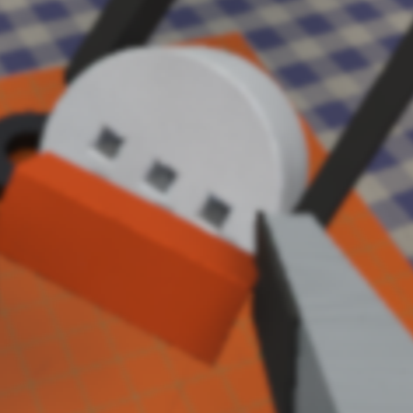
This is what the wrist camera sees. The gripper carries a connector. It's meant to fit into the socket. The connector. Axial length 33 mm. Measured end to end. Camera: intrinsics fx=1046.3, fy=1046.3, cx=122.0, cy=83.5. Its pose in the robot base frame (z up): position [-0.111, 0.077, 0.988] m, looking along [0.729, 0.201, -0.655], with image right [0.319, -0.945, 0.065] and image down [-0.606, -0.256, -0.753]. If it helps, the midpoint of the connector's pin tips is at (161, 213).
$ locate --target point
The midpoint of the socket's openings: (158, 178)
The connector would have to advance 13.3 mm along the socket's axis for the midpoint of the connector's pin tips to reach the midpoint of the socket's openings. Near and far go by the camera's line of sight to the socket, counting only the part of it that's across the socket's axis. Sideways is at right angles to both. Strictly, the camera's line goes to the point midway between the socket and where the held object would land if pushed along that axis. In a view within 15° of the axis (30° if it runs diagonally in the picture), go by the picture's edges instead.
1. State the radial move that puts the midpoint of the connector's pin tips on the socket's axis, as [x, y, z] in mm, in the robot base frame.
[2.3, 6.0, 1.7]

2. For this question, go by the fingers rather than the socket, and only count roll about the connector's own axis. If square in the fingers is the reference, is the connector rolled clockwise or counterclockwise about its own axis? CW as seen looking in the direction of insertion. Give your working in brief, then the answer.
Across its leading end, its midline runs from (90, 177) to (234, 250)
Square in the fingers, that would run from (83, 208) to (241, 219)
So it's rolled about 23° clockwise
Answer: clockwise

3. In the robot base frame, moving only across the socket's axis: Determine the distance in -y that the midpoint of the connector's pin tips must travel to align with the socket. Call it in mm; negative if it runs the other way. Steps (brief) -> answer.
Move down in the image ≈ -5.9 mm, along [-0.52, -0.61, -0.60]
Move away from the camera ≈ 3.0 mm, along [-0.25, 0.78, -0.58]
y: -5.9 × -0.61 + 3.0 × 0.78 = 5.9 mm
Answer: -5.9

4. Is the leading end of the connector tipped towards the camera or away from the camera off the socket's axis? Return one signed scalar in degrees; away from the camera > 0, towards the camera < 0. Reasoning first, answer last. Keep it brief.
Leading end at (161, 213)
30 mm back along its center line: (118, 259)
If it were straight, that would be at (92, 245)
The difference has a component of 18.6 px towards the camera
At about 6.33 px/mm, that's 18.6 / 6.33 = 2.9 mm
Its back end leans asin(2.9 / 30) = 6° that way, so its leading end points away from the camera
Answer: 6

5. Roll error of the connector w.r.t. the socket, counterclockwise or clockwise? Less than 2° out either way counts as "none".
counterclockwise

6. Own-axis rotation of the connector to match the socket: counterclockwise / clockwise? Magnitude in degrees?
clockwise, 4°

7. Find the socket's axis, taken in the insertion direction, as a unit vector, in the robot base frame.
[0.82, -0.15, -0.56]

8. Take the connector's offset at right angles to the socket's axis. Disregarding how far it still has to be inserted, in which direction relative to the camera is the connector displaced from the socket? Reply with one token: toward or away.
toward

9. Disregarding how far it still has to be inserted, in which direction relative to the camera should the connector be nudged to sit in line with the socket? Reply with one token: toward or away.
away

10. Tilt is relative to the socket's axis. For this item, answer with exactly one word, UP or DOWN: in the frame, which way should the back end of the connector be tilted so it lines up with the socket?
UP

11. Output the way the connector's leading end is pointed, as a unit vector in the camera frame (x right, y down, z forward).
[0.24, -0.10, 0.97]

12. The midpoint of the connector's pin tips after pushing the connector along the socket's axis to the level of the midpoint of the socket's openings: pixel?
(185, 202)

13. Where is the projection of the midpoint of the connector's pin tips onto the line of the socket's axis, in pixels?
(133, 187)
